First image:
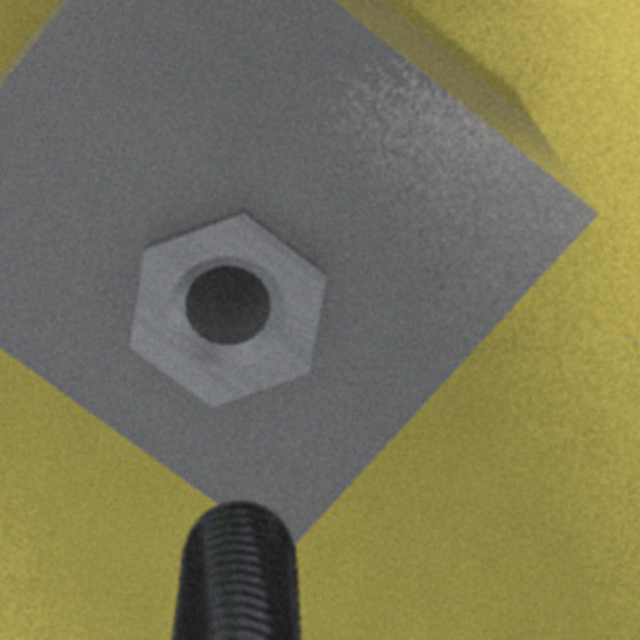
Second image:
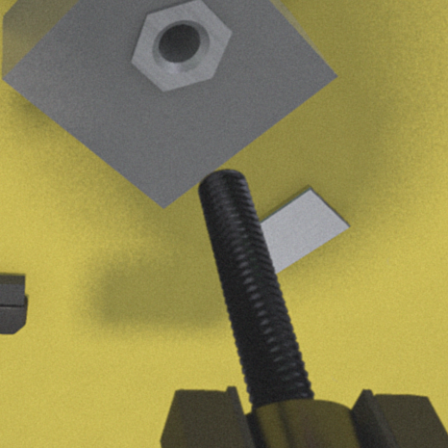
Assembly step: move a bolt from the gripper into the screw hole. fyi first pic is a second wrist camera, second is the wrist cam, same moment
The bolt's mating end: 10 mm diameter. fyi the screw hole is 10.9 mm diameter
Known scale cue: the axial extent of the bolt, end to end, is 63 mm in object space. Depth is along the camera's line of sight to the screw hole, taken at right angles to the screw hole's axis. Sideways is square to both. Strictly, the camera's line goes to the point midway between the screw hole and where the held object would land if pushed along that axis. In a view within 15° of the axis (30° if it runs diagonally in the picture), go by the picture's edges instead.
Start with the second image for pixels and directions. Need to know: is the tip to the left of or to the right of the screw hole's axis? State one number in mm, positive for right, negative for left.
-3
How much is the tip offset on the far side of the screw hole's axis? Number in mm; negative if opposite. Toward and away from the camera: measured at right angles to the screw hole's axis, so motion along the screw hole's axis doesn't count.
1
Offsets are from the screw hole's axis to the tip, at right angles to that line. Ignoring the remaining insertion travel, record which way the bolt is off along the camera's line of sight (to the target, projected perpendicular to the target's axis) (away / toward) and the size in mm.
Away, 1 mm
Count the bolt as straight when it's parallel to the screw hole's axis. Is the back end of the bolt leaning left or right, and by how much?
Left, 4°
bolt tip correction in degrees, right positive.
-4
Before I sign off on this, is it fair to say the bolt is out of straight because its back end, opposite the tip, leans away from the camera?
Yes
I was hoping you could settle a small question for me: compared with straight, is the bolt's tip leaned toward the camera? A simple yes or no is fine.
Yes
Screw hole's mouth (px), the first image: [227, 312]
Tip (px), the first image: [239, 552]
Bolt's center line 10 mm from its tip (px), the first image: [237, 607]
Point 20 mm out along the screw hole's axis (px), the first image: [225, 385]
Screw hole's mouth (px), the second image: [180, 47]
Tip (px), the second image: [221, 185]
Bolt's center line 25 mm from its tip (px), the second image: [249, 284]
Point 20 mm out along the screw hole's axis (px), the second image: [196, 85]
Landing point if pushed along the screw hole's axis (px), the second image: [172, 56]
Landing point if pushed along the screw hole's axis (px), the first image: [242, 293]
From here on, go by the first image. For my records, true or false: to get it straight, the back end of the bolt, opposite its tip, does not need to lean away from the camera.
False
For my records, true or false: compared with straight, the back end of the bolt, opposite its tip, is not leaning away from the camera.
True
